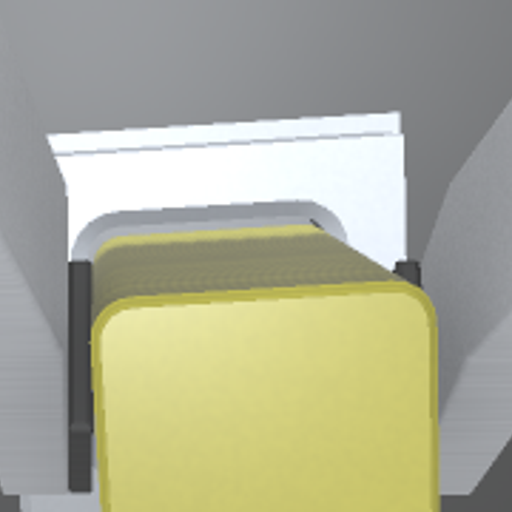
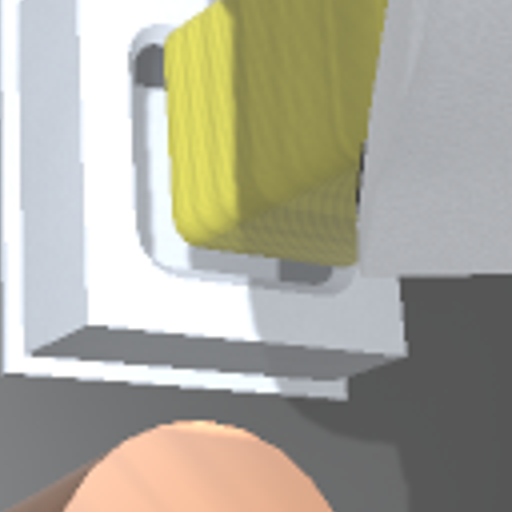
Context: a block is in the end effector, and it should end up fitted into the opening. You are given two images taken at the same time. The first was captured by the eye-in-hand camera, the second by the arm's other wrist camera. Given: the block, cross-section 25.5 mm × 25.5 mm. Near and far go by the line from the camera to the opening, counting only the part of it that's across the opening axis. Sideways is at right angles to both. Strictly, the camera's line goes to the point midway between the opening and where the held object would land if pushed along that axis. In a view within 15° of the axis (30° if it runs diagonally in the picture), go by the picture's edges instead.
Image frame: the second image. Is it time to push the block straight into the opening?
Yes. It's lined up and straight, so slide it straight in.
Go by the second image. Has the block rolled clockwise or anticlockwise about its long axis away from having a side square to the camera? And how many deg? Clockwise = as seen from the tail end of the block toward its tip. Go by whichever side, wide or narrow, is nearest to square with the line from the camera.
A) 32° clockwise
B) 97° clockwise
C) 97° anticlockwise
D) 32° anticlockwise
A
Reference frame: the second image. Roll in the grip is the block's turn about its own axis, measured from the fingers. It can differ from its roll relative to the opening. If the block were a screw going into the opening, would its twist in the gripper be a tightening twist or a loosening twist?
It would be a loosening twist of 4 degrees.
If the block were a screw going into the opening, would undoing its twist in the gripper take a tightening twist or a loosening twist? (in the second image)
It would take a tightening twist of 4 degrees.
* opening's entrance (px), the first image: (213, 344)
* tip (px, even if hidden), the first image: (217, 349)
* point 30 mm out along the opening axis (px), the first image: (235, 391)
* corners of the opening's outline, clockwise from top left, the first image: (84, 230), (331, 214), (337, 455), (99, 469)
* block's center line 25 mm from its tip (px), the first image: (235, 388)
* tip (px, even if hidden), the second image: (260, 151)
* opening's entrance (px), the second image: (246, 160)
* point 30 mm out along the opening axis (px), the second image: (420, 64)
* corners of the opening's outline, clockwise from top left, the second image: (141, 32), (328, 75), (347, 284), (151, 258)
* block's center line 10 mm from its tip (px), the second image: (315, 121)
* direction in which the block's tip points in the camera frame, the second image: [-0.59, 0.32, 0.74]
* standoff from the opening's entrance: 2.7 mm
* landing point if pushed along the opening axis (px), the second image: (246, 159)
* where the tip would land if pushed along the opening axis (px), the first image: (215, 345)
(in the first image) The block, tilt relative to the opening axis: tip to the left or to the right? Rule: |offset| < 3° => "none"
none
